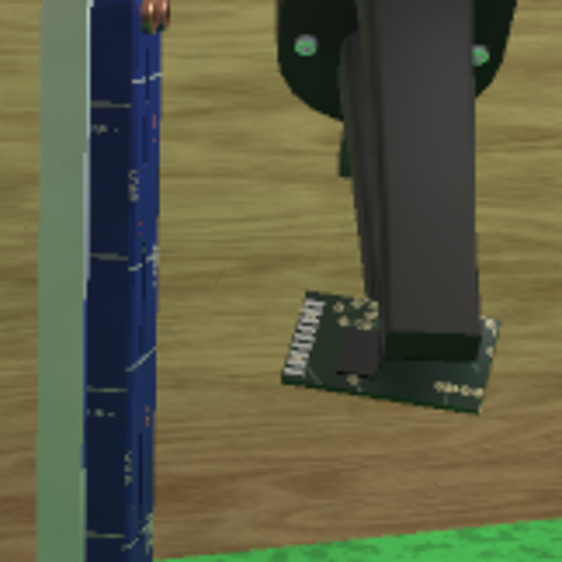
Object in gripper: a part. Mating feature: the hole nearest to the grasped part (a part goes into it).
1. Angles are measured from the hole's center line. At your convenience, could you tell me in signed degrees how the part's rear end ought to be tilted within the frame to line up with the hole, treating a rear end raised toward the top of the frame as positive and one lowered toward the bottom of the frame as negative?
+5°

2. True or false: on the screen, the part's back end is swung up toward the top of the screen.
False

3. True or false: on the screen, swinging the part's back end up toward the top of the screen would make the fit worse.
False

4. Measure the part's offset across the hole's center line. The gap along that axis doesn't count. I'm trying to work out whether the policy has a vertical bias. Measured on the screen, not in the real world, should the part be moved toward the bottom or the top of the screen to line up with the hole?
Top

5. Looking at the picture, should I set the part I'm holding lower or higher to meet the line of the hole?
higher

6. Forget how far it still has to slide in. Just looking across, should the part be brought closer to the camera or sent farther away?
closer

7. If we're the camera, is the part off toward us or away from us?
away from us

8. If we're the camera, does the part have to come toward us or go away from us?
toward us
